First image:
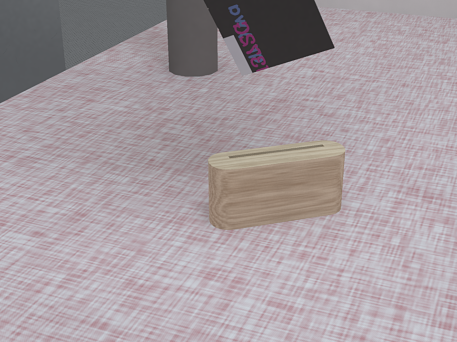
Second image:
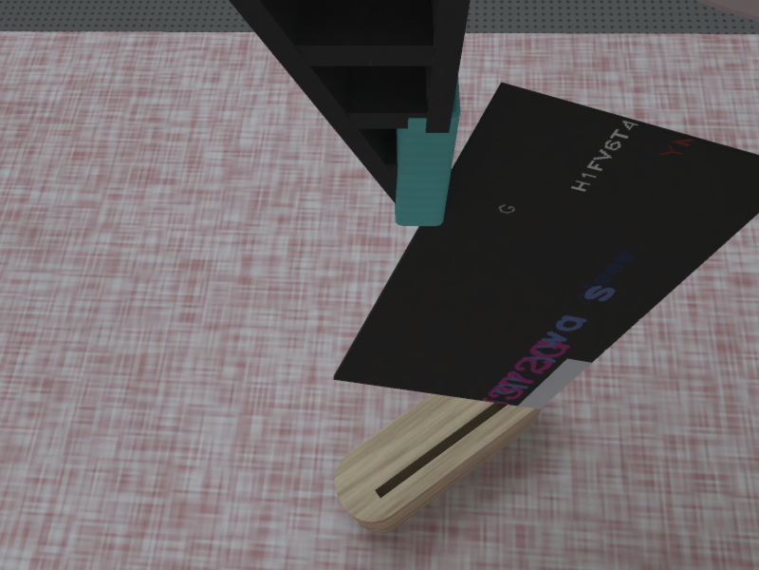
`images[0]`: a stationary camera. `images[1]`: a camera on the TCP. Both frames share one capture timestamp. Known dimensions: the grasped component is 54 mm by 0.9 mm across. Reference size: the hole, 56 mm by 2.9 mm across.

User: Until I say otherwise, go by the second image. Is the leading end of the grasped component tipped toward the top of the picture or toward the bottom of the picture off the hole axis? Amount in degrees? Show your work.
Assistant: Leading end at (440, 393)
50 mm back along its center line: (544, 271)
If it were straight, that would be at (444, 317)
The difference has a component of 54.2 px toward the top of the picture
At about 5.04 px/mm, that's 54.2 / 5.04 = 10.8 mm
Its upper end leans asin(10.8 / 50) = 12° that way, so its leading end points toward the bottom of the picture
Answer: 12° down

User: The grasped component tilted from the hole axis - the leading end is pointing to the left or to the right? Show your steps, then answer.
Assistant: Leading end at (440, 393)
50 mm back along its center line: (544, 271)
If it were straight, that would be at (444, 317)
The difference has a component of 105.6 px to the right
At about 5.52 px/mm, that's 105.6 / 5.52 = 19.1 mm
Its upper end leans asin(19.1 / 50) = 22° that way, so its leading end points to the left
Answer: Left

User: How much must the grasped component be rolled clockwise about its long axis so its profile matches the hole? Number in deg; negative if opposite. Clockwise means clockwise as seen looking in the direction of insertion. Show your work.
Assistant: Across its leading end, its midline runs from (338, 379) to (534, 407)
Matched to the hole, that would run from (358, 440) to (509, 354)
So it's rolled about 35° clockwise
Answer: -35

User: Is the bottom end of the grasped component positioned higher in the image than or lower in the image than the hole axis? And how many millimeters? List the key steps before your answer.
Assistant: Leading end at (440, 393), hole at (451, 439)
Gap along the axis ≈ 51.9 mm
Pushed straight in, it lands at (438, 439)
Its miss has a component of 0.6 px toward the top of the picture
Scale that way ≈ 3.25 px/mm
Offset = 0.6 / 3.25 = 0.2 mm
Answer: 0.2 mm higher
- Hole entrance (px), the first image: (277, 151)
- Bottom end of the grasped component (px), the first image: (287, 62)
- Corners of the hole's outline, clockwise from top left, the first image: (228, 156), (322, 144), (324, 146), (229, 158)
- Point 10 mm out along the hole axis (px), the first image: (277, 134)
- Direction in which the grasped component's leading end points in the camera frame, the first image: [0.43, 0.77, 0.46]
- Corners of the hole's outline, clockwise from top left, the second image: (374, 490), (519, 384), (525, 391), (380, 498)
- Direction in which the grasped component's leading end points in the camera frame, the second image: [-0.32, 0.58, 0.75]
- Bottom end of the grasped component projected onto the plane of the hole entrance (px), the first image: (284, 152)

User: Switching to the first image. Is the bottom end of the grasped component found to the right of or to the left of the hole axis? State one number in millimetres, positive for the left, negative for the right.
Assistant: -4.0
